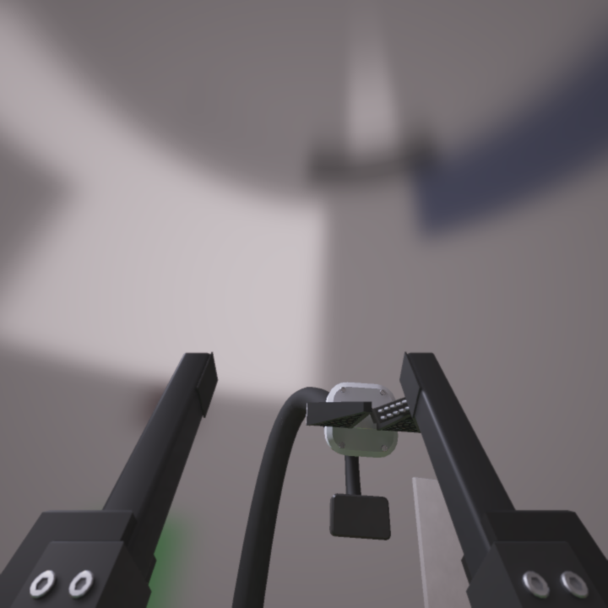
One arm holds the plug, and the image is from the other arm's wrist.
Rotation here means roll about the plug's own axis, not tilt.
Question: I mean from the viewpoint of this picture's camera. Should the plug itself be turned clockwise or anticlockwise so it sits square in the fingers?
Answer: Clockwise
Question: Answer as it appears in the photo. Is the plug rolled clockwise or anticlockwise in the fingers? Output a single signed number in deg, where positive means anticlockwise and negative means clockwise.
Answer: +22.9
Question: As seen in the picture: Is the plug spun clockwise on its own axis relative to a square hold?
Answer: No
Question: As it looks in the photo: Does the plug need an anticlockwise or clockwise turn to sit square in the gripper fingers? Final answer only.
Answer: Clockwise
